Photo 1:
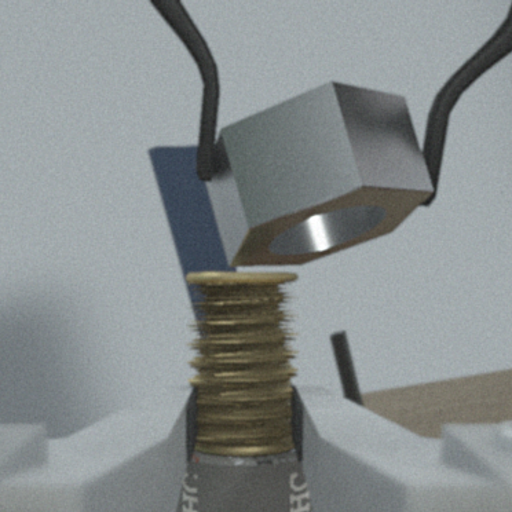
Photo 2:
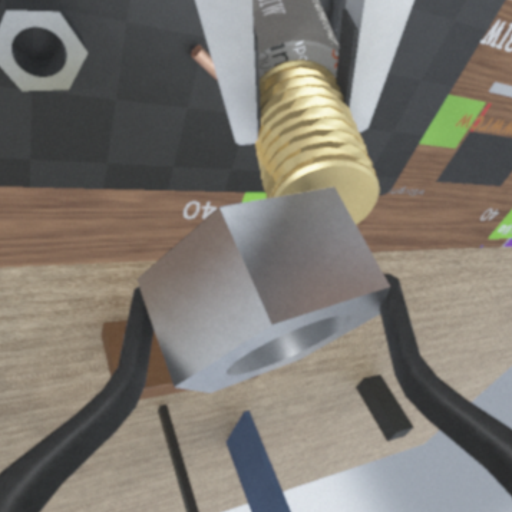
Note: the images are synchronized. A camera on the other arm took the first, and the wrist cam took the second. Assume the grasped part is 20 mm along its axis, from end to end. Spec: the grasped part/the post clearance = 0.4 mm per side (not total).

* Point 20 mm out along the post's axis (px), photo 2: (349,284)
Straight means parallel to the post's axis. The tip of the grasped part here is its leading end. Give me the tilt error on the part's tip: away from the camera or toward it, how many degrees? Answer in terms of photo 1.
Toward the camera, 13°
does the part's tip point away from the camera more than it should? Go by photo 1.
no
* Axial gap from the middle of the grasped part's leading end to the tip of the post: 8.2 mm
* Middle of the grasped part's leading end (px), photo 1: (327,231)
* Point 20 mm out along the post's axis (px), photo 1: (241,172)
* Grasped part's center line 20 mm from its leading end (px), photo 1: (301,140)
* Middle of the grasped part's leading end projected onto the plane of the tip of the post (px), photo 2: (242,220)
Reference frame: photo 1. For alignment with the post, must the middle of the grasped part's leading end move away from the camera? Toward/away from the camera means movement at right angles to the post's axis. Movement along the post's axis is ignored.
No
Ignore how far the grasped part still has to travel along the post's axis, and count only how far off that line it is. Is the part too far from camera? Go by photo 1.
Yes
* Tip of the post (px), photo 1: (242,273)
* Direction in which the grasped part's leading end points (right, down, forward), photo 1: [0.26, 0.96, -0.08]
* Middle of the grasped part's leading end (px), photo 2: (247,251)
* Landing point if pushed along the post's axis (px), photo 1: (327,272)
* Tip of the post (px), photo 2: (325,205)
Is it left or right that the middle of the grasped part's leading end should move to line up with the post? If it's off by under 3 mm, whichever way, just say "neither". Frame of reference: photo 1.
Left
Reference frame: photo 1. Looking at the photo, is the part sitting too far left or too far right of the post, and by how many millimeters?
Too far right, 17.5 mm
